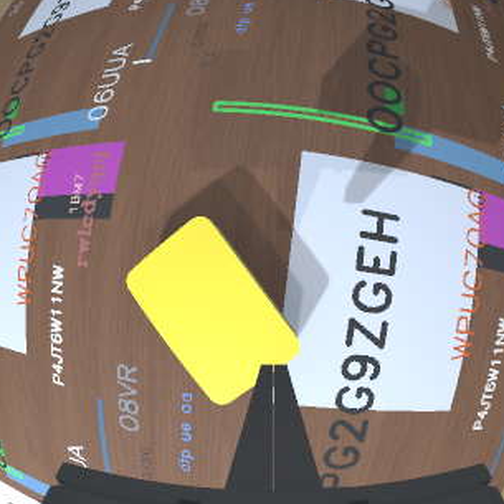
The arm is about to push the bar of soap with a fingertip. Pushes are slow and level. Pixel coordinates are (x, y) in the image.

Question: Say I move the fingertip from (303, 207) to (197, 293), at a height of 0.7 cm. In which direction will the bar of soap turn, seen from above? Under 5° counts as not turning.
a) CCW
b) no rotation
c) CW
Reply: a
